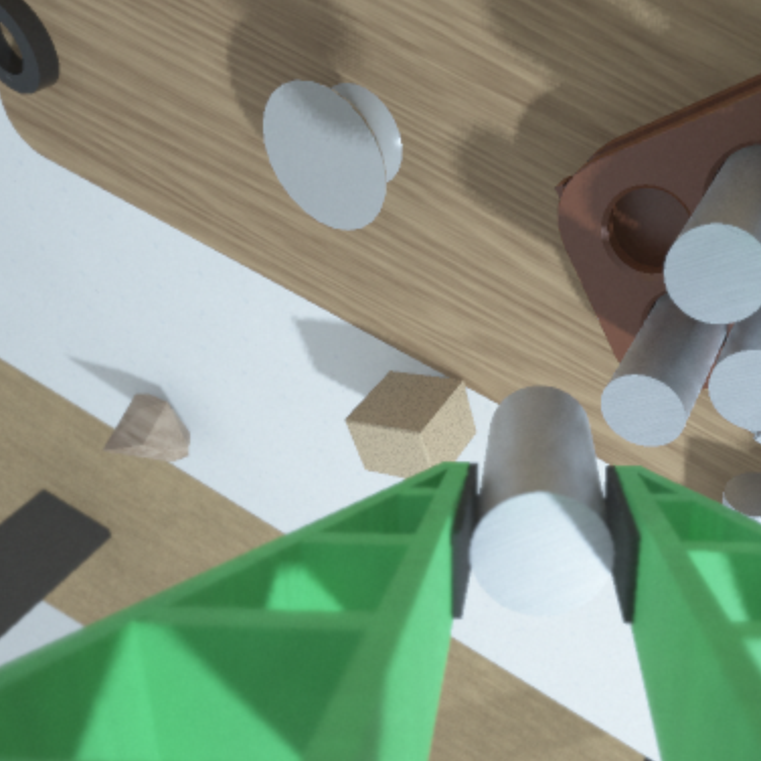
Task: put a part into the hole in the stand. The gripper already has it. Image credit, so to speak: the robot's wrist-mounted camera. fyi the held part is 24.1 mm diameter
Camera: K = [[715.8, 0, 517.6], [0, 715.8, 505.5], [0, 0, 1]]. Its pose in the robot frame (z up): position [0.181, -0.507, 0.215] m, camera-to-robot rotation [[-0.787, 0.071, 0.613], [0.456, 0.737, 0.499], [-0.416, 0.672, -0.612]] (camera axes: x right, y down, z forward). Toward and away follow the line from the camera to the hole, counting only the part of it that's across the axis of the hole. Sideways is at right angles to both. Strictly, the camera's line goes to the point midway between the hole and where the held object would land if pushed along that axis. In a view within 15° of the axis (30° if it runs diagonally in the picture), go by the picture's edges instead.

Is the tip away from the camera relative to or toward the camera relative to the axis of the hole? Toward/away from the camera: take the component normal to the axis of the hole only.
away

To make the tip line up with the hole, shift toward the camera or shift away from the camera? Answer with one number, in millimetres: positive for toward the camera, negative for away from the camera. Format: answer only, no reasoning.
+13.0

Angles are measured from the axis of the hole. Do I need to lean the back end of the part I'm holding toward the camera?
No.

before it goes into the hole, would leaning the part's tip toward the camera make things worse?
no

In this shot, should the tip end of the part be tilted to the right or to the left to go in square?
It should be tilted to the right.

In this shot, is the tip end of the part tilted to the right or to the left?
It's tilted to the left.

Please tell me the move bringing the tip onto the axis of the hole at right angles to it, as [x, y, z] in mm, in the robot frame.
[-7.3, -12.1, 0.0]

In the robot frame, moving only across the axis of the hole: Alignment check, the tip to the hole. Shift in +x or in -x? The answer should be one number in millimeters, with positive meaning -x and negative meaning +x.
+7.3

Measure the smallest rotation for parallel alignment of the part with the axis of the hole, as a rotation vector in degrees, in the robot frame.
[-7, 30, 0]
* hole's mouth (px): (647, 235)
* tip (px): (539, 434)
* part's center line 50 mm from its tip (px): (541, 538)
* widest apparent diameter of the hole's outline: 88 px
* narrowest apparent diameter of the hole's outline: 82 px
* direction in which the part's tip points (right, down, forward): [0.02, -0.46, 0.89]
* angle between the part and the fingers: 7.4 degrees
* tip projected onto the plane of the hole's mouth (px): (640, 279)
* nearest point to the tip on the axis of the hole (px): (541, 387)
